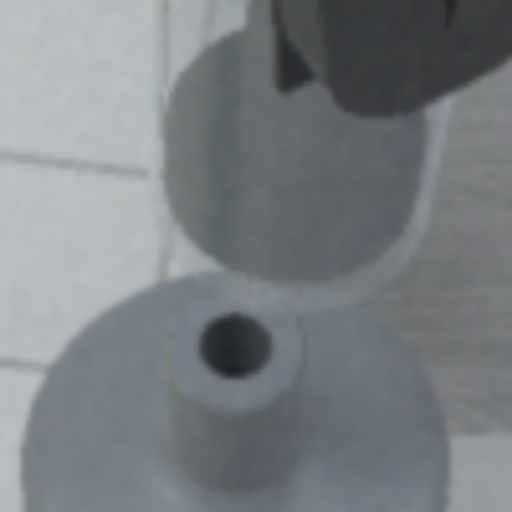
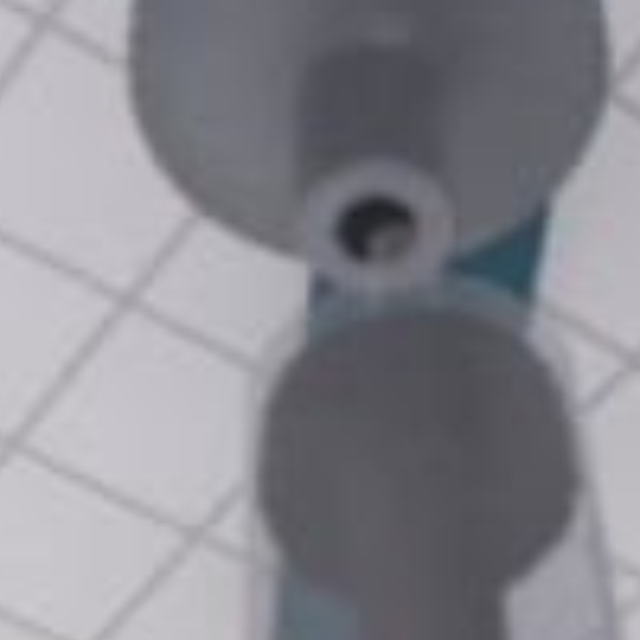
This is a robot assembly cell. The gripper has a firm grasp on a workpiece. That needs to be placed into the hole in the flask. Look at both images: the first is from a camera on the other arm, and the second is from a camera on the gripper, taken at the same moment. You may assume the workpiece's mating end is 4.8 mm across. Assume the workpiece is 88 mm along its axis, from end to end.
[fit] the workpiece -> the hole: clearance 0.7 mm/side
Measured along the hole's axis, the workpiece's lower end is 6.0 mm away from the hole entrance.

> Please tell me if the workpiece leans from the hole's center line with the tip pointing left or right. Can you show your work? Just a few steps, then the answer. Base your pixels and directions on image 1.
Tip at (275, 308)
20 mm back along its center line: (290, 176)
If it were straight, that would be at (278, 177)
The difference has a component of 12.2 px right
At about 13.6 px/mm, that's 12.2 / 13.6 = 0.9 mm
Its back end leans asin(0.9 / 20) = 3° that way, so its tip points left
=> left
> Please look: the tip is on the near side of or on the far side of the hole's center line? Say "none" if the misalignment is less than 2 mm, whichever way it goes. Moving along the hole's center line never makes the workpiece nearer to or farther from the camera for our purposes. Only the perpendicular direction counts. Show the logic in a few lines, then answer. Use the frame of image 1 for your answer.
Image 1: tip at (275, 308), hole at (235, 345)
Image 2: tip at (398, 246), hole at (376, 230)
Let g be the gap along the axis, d the offset away from image 1's camera, and s the offset to the right in image 1
s ≈ 3.2 mm
In image 1 it looks 3.0 mm out along the axis: 0.47 g + 0.88 d - 0.01 s = 3.0
In image 2 it looks 1.2 mm out along the axis: 0.58 g - 0.41 d - 0.7 s = 1.2
Solving: g = 6.1 mm, d = 0.2 mm
=> none
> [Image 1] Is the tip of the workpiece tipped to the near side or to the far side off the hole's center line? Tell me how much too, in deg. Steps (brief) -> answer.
Tip at (275, 308)
20 mm back along its center line: (290, 176)
If it were straight, that would be at (278, 177)
The difference has a component of 1.1 px to the far side
At about 11.57 px/mm, that's 1.1 / 11.57 = 0.1 mm
Its back end leans asin(0.1 / 20) = 0° that way
=> 0°
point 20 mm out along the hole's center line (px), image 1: (234, 221)
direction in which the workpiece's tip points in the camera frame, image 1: [-0.08, 0.54, 0.84]
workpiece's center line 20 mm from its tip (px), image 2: (414, 427)
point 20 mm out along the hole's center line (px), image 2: (384, 411)
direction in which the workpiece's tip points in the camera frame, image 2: [0.01, -0.69, 0.72]
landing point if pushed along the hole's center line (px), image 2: (395, 196)
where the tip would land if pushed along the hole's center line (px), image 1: (274, 343)
